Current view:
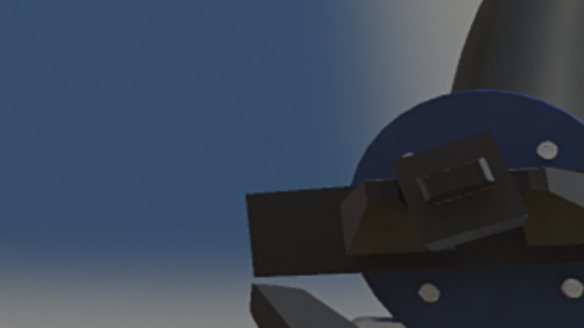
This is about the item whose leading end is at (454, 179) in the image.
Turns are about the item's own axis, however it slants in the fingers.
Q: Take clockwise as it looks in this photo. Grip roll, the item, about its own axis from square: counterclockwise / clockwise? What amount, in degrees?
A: counterclockwise, 14°
